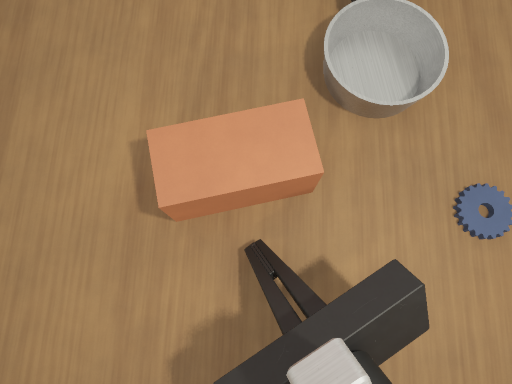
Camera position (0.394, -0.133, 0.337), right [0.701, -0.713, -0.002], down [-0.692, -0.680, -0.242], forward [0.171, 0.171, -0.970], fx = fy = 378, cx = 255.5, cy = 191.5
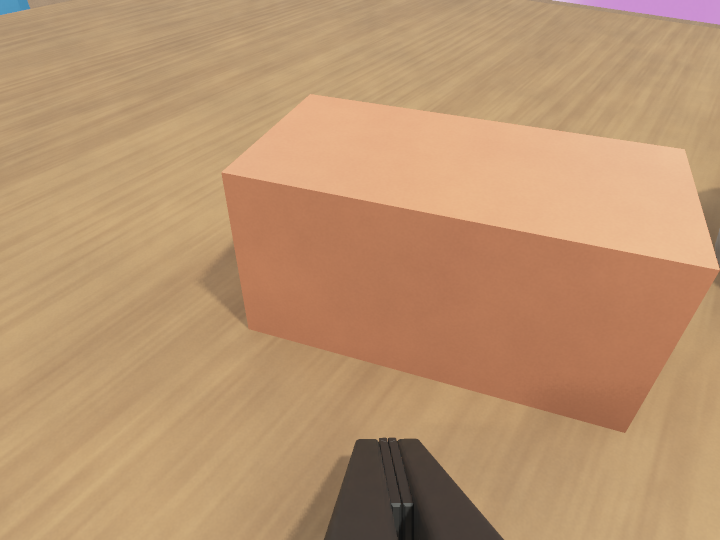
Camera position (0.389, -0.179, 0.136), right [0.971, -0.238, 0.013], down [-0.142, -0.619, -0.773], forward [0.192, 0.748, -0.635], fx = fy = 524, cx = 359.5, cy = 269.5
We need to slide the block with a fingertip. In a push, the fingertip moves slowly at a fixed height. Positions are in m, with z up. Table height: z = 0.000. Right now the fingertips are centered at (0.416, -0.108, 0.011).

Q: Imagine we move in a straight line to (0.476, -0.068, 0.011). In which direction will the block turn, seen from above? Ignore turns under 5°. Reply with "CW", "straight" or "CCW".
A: CCW

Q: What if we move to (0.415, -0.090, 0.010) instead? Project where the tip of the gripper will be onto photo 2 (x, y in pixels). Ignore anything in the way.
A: (369, 401)

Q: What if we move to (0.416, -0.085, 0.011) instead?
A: (366, 387)

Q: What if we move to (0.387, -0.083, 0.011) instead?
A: (269, 398)
